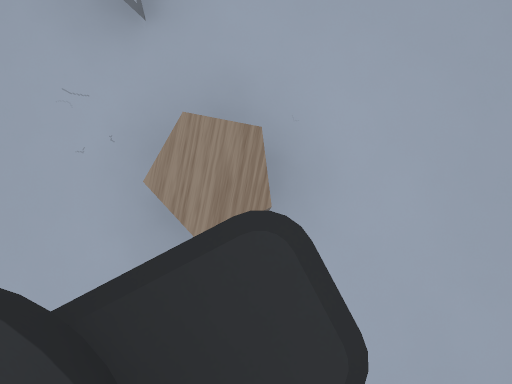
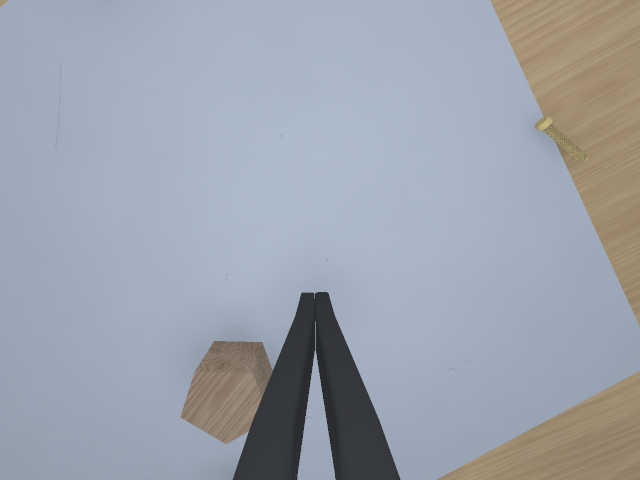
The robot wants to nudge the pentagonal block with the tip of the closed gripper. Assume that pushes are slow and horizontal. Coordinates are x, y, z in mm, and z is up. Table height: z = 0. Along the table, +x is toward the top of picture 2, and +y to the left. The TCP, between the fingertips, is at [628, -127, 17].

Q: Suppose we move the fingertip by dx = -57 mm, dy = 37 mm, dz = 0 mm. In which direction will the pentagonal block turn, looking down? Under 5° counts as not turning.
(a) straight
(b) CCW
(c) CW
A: c
